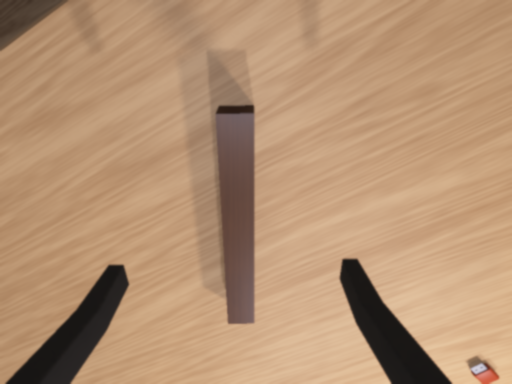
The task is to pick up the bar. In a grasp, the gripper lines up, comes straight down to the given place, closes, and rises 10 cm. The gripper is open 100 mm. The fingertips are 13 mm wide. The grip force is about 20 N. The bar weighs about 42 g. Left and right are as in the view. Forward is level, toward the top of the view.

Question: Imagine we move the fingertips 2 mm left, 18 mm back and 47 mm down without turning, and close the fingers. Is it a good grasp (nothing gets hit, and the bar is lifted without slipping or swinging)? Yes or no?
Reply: No

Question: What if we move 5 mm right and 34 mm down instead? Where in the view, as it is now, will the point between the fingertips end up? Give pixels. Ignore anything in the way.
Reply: (246, 230)

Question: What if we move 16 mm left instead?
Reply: (199, 272)
